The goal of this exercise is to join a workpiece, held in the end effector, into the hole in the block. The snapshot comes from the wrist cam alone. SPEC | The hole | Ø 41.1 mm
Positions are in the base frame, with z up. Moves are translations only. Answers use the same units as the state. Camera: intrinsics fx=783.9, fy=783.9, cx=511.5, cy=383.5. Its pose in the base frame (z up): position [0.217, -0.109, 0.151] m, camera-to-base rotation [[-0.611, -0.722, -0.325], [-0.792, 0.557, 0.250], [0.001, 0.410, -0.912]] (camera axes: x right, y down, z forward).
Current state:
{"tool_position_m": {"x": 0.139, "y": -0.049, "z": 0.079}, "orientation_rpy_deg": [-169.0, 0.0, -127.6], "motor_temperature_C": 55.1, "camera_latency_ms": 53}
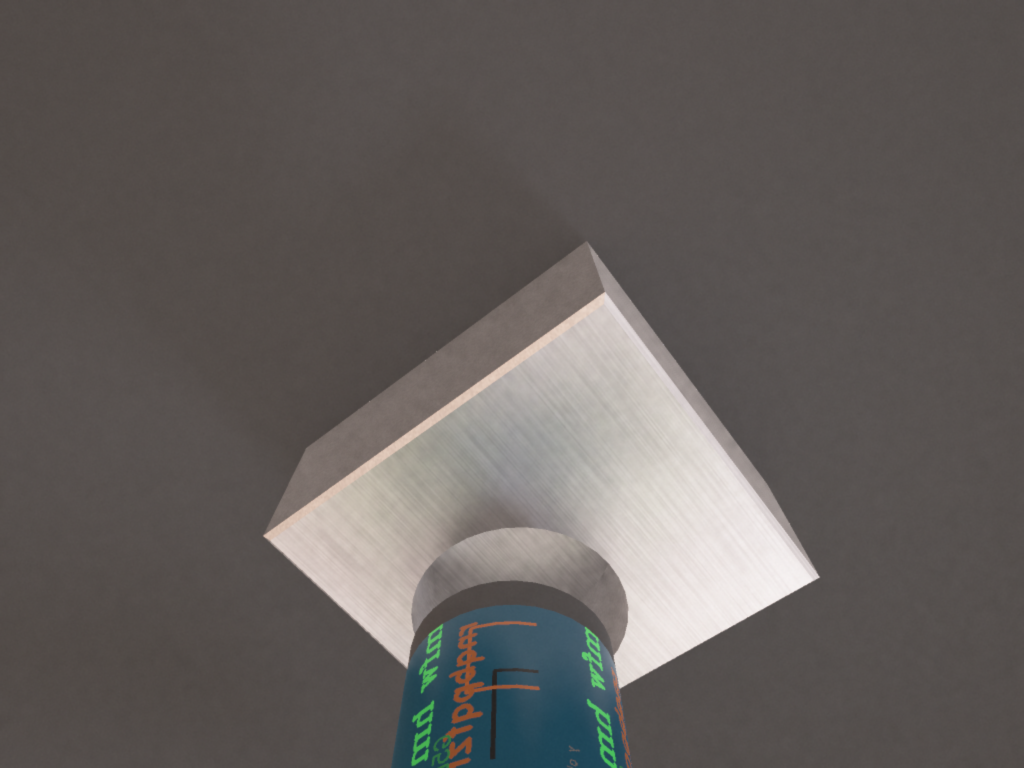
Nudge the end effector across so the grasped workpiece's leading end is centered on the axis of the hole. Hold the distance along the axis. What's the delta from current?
{"x": -0.002, "y": 0.000, "z": 0.000}
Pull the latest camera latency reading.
53 ms
